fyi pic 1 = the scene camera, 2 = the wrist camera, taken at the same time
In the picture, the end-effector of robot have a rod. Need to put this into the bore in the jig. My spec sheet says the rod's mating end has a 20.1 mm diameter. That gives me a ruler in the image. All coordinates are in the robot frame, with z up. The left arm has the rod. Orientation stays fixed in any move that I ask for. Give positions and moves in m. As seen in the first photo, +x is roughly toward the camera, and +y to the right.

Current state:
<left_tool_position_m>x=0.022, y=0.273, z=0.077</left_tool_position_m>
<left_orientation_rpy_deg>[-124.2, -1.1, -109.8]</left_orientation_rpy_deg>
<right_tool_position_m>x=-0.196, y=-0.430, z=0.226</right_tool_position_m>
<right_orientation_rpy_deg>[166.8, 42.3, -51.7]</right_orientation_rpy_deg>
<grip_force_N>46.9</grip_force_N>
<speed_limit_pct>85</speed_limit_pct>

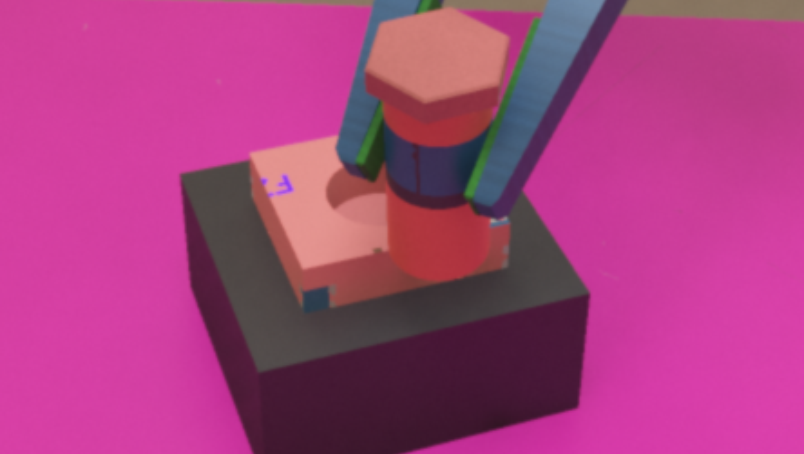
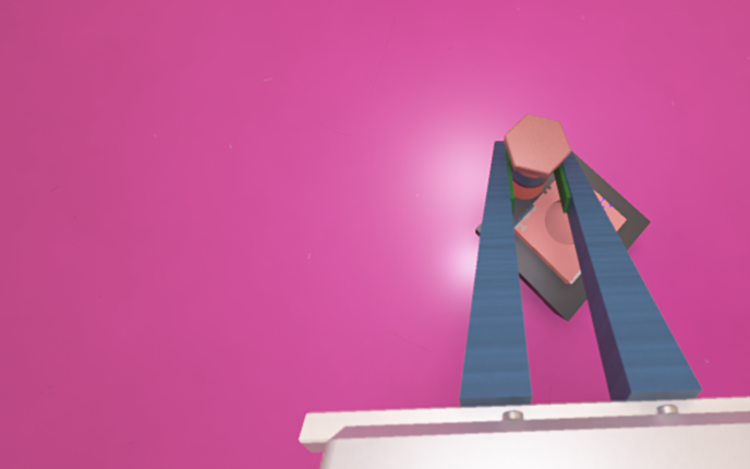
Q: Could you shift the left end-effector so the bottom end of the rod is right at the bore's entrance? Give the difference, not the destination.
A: x=-0.027, y=-0.014, z=-0.009
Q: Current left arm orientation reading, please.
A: [-124.2, -1.1, -109.8]
